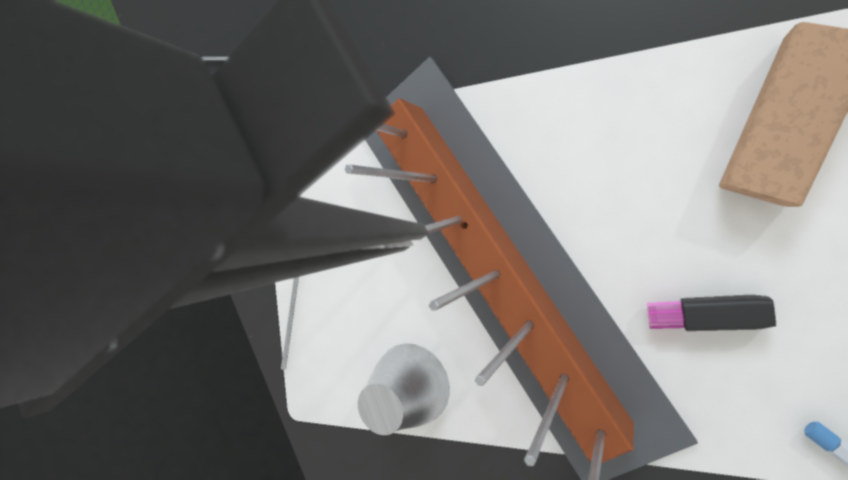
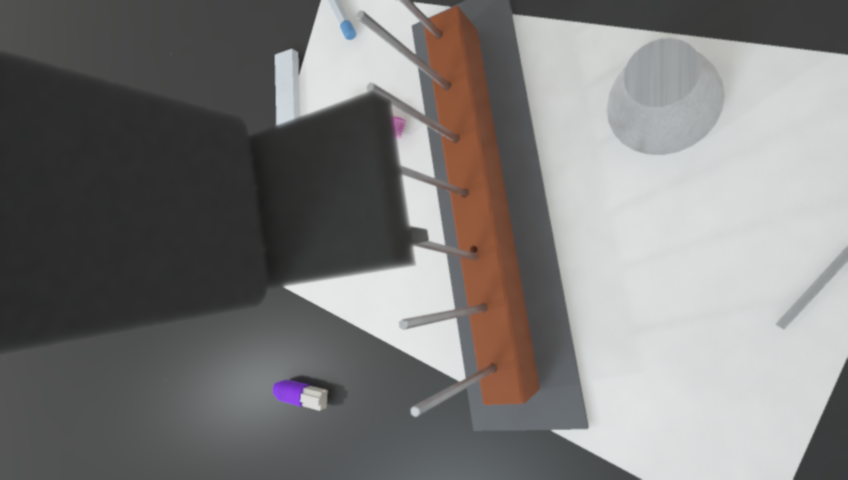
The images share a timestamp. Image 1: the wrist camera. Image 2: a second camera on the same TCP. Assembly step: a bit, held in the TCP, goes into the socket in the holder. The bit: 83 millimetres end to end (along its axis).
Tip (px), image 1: [459, 219]
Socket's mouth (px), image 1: [464, 225]
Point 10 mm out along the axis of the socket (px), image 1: [457, 226]
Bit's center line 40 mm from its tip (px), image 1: [431, 228]
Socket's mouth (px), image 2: [473, 249]
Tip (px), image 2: [475, 257]
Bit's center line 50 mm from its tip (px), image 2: [428, 245]
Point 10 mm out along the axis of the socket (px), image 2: [466, 248]
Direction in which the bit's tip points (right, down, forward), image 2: [0.48, 0.13, 0.87]
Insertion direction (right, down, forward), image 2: [0.46, 0.05, 0.88]
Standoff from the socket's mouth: 0.0003 m
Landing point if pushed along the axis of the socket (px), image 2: [475, 257]
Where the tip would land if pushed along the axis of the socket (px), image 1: [459, 219]

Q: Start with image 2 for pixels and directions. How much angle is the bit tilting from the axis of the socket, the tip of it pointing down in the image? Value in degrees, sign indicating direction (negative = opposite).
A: 4

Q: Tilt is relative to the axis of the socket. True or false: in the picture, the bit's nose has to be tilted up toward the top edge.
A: True

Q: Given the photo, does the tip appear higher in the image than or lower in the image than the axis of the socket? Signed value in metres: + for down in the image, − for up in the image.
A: 0.0038

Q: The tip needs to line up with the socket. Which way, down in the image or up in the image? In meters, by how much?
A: Up, 0.0038 m

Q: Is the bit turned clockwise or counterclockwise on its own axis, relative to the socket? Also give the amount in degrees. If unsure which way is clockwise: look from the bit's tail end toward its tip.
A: Hard to tell from this view: probably between 13° clockwise and 19° counterclockwise. I'd look again from closer, or from another side.

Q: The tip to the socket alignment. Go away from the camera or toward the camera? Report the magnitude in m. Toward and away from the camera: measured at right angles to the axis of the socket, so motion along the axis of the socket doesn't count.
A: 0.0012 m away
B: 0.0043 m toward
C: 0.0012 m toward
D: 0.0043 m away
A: A

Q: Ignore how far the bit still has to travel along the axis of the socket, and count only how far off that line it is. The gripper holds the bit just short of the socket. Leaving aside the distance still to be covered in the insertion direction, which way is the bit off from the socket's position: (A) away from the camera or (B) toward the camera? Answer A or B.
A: B
